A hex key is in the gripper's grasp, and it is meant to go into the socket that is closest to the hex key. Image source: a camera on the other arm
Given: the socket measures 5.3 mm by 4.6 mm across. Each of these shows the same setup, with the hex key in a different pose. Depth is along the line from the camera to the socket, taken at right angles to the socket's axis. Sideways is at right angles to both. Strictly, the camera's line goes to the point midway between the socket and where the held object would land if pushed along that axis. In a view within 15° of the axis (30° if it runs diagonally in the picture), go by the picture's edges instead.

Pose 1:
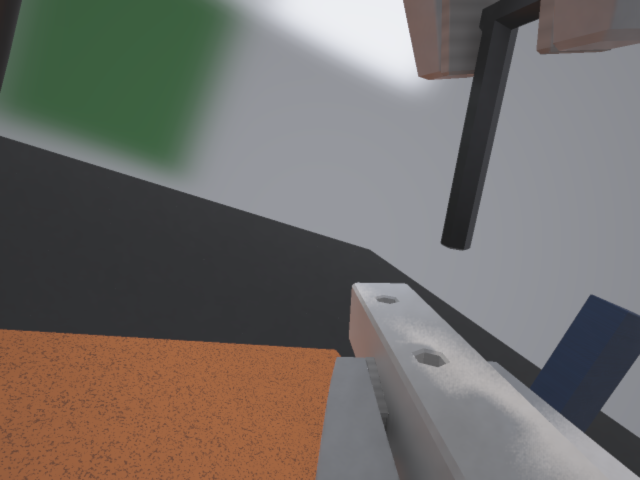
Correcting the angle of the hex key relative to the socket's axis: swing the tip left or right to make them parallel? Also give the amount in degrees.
right, 4.8°
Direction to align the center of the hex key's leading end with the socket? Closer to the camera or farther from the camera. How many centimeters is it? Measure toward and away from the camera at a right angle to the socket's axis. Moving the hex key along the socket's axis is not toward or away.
closer, 0.32 cm
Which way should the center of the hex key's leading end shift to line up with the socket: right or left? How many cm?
left, 0.19 cm
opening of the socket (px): (430, 357)

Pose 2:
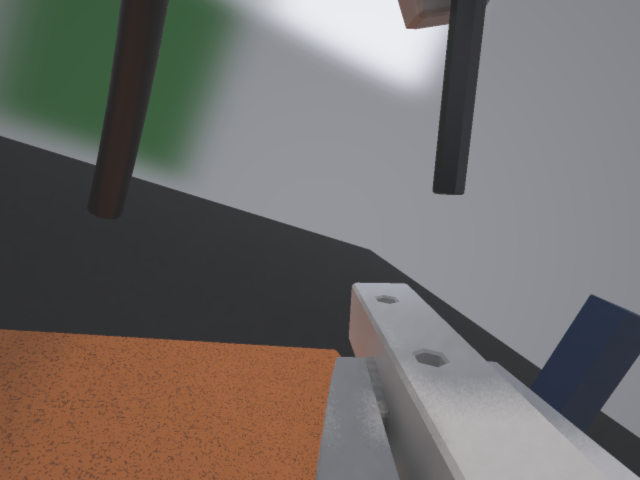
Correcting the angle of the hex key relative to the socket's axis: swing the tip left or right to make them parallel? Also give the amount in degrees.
0.0°
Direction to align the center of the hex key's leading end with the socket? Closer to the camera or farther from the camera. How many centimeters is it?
0.00 cm
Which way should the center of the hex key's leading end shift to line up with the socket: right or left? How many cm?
0.00 cm
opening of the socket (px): (430, 357)

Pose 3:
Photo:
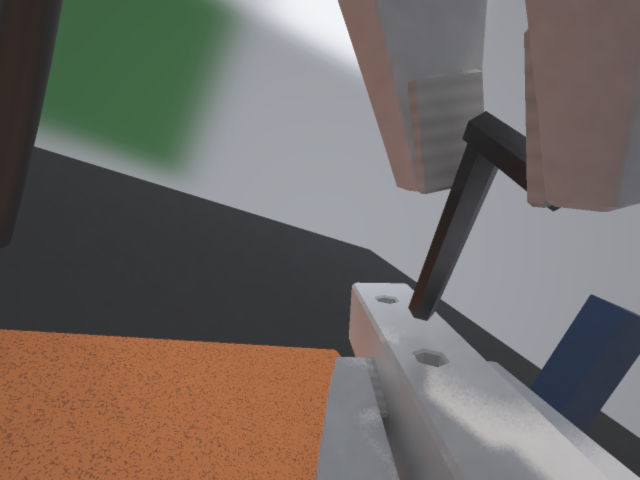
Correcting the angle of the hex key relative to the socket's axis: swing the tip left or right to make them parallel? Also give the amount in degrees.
right, 10.8°
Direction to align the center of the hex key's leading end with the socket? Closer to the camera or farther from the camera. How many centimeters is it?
closer, 0.64 cm
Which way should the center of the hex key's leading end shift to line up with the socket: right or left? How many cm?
right, 0.24 cm
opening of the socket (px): (430, 357)

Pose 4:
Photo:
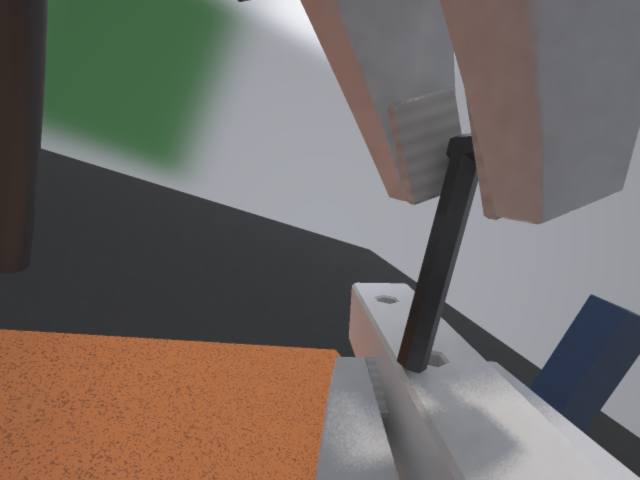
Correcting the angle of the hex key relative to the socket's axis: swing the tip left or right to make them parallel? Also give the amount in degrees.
right, 8.6°
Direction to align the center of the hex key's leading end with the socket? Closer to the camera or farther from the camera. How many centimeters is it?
farther, 0.53 cm
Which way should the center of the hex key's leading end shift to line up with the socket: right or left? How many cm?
right, 0.28 cm
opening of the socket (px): (430, 357)
